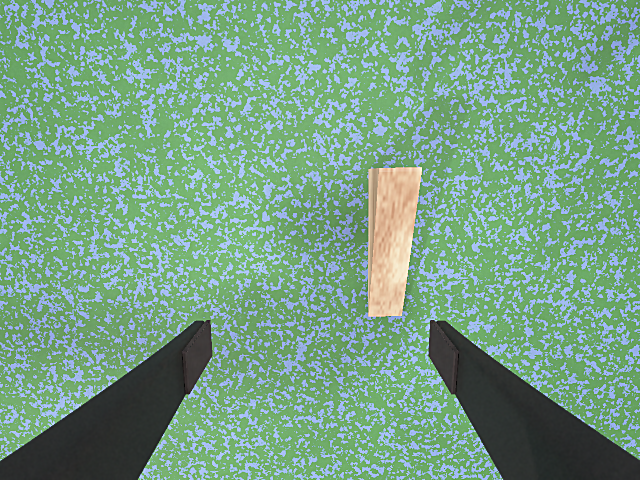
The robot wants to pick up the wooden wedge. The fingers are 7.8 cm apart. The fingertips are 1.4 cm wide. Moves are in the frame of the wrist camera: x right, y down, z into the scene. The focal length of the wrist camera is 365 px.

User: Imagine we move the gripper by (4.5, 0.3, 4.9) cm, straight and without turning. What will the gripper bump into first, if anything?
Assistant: Nothing

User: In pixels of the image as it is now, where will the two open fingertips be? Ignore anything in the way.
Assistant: (332, 316) and (490, 316)

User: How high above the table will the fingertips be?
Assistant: 6.1 cm
